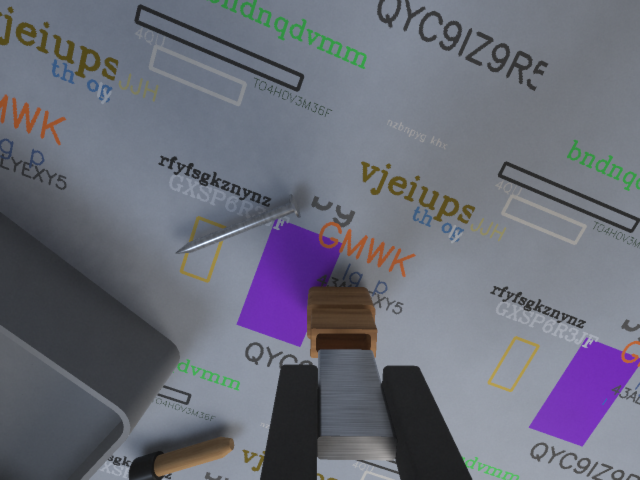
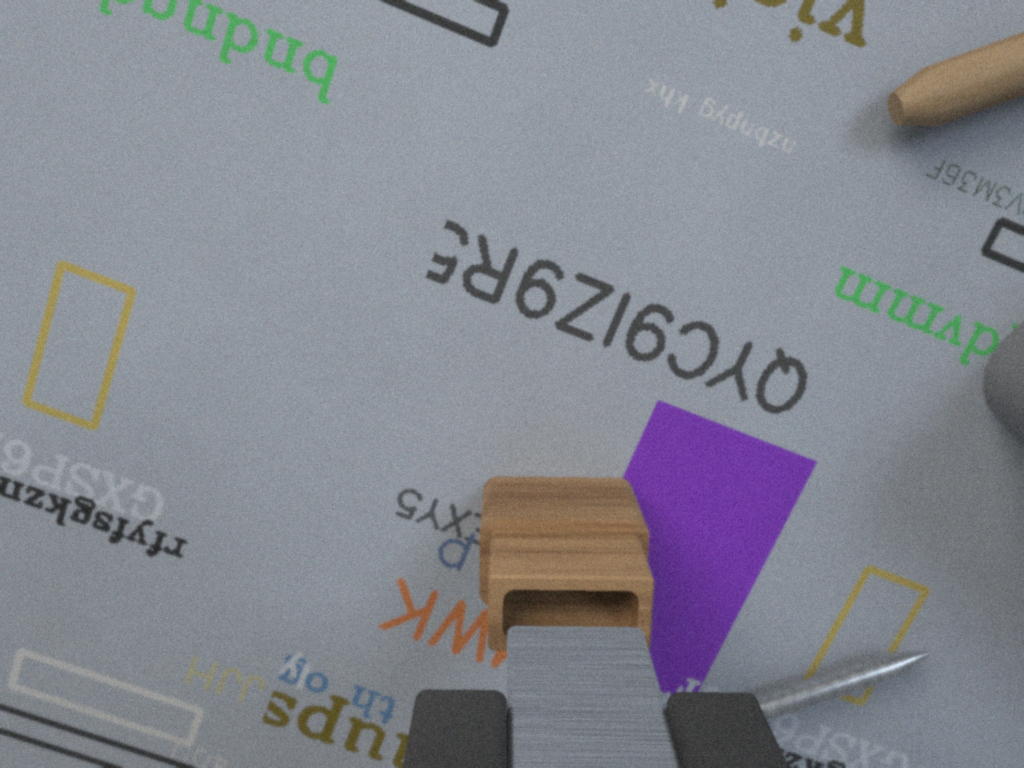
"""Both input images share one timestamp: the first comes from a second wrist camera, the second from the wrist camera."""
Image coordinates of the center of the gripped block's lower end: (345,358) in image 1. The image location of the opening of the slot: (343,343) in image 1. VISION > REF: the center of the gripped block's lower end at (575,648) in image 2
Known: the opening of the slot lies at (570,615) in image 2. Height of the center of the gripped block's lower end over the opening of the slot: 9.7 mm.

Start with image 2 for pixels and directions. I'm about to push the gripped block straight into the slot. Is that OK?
Yes. It's lined up and straight, so guide it straight in.
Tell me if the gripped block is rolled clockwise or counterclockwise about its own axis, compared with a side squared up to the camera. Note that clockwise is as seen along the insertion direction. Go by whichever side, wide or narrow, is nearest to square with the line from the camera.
Clockwise
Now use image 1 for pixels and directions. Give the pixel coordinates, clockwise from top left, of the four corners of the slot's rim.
(316,333), (371,333), (370,354), (316,353)
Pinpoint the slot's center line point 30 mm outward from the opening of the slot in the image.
(350,396)
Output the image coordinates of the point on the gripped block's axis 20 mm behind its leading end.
(350,396)
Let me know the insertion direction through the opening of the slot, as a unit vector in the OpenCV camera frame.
[0.00, -0.23, 0.97]
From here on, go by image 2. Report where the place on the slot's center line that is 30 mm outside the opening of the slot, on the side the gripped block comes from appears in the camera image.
(587,742)
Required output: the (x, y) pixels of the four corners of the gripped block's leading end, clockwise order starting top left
(507,625), (644,627), (641,671), (506,669)
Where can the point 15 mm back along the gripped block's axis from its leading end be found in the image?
(583,713)
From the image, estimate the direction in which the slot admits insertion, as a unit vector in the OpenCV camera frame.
[0.00, -0.25, 0.97]
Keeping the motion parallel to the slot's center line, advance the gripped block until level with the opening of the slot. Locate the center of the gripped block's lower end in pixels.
(570,614)
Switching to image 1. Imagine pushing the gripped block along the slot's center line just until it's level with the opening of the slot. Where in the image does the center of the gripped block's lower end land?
(343,344)
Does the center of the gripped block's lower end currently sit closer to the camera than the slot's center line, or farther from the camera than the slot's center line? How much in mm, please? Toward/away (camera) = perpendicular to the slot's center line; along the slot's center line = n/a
0 mm
